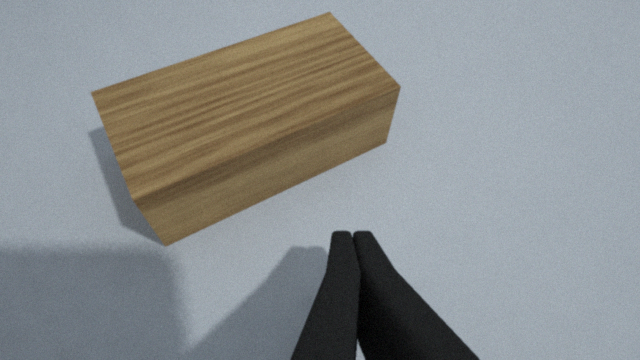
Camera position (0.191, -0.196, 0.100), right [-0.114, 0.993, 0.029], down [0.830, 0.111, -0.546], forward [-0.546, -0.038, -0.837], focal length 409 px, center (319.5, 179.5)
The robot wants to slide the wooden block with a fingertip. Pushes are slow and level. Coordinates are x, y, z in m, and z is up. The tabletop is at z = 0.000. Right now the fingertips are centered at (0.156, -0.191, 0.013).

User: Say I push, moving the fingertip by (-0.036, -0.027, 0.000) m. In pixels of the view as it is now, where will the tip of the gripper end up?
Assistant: (263, 132)

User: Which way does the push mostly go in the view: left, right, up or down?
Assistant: up

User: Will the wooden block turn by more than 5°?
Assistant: No

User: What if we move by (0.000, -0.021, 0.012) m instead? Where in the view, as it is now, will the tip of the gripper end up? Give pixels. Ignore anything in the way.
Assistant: (253, 234)

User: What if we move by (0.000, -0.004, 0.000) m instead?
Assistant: (332, 265)

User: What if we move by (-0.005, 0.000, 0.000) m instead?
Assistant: (352, 247)
